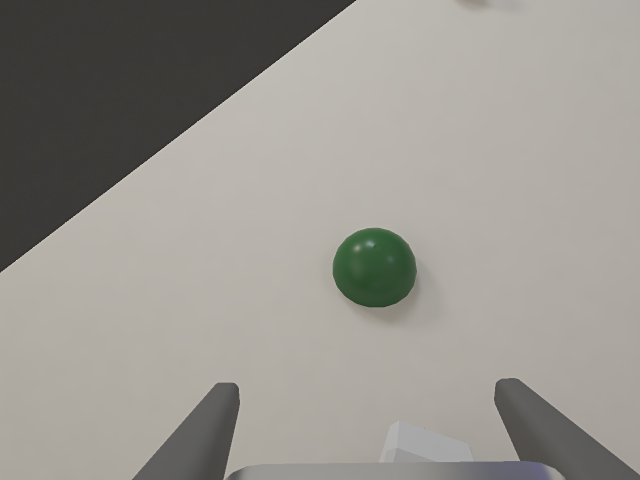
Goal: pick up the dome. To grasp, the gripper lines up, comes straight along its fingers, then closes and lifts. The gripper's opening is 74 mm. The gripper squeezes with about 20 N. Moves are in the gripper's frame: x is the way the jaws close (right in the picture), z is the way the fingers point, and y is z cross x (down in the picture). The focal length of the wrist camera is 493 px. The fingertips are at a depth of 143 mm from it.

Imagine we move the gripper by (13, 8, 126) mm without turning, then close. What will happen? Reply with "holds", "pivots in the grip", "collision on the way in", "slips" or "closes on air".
holds
